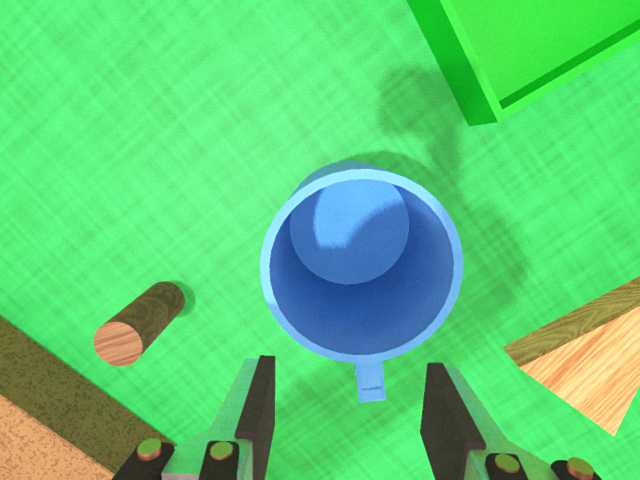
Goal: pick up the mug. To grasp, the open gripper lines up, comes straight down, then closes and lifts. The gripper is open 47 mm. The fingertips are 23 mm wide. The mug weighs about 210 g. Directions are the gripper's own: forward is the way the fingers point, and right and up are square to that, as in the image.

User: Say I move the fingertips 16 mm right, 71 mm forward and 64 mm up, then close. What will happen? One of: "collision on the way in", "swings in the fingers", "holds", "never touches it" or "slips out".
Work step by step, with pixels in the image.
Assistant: Open fingertips: [332, 174] and [436, 178]
Their height above the table: 48 mm
Way in: a finger hits the mug at [332, 185].
Answer: collision on the way in

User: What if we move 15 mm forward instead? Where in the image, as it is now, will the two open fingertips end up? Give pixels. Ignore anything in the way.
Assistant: [280, 366] and [413, 372]

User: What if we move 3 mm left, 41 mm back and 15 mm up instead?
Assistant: [238, 443] and [463, 453]

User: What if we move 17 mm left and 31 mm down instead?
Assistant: [224, 470] and [363, 476]

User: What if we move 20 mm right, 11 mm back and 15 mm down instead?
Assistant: [338, 463] and [495, 470]

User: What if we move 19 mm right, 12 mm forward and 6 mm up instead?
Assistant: [335, 357] and [472, 362]

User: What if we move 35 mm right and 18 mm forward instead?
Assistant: [378, 366] and [508, 371]

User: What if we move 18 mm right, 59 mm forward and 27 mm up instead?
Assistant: [332, 260] and [438, 265]

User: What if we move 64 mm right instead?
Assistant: [477, 400] and [626, 407]
